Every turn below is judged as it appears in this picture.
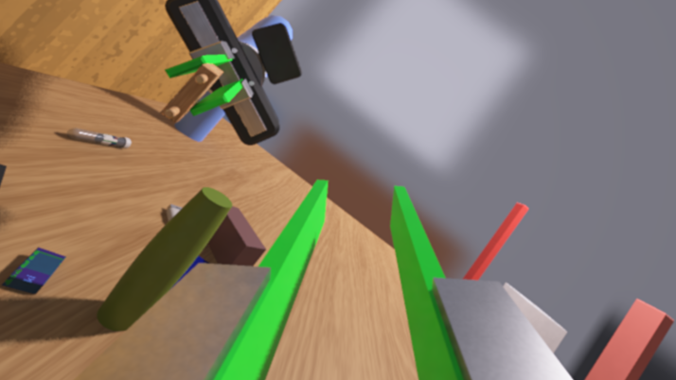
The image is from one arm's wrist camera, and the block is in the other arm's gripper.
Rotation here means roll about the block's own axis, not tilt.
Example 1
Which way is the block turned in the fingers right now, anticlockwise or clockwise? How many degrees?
anticlockwise, 26.2°
